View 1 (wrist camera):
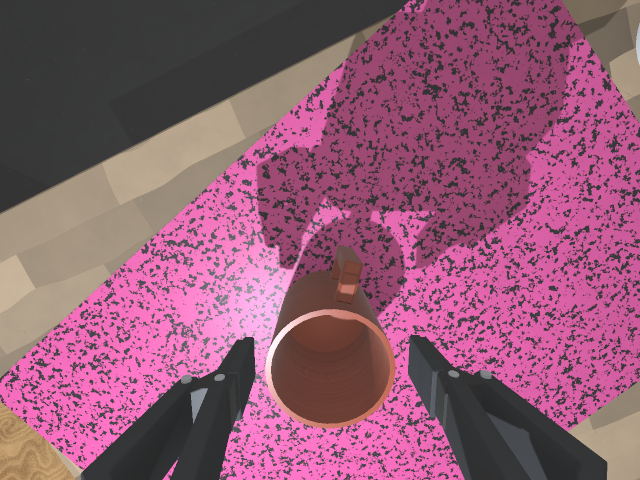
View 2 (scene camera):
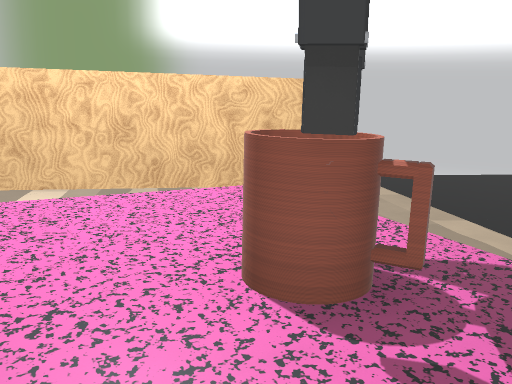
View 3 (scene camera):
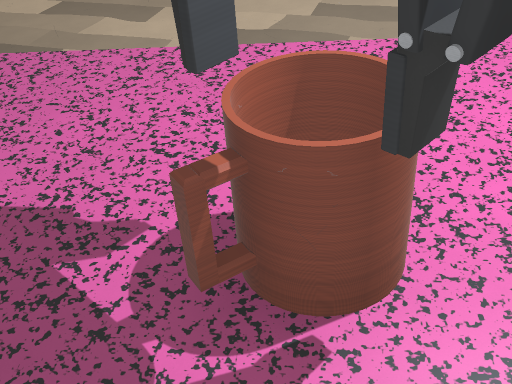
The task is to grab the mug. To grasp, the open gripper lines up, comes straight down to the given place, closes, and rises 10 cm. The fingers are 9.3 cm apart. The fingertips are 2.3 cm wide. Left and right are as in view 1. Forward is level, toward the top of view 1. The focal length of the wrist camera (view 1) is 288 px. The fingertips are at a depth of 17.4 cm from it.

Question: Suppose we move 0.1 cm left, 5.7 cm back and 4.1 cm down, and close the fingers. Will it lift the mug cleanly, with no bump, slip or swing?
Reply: No.

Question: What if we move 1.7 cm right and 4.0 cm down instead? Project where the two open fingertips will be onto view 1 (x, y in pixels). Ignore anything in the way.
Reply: [288, 326] and [413, 324]

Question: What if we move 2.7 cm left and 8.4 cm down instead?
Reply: [243, 304] and [347, 303]

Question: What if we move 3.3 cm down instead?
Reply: [264, 331] and [393, 329]

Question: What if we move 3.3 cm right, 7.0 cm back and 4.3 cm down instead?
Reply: [311, 408] and [428, 406]

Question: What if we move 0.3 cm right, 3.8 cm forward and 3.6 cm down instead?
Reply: [267, 279] and [399, 277]

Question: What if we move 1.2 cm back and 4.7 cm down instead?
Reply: [267, 336] and [388, 335]

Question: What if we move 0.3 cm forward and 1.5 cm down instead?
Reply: [259, 340] and [401, 338]
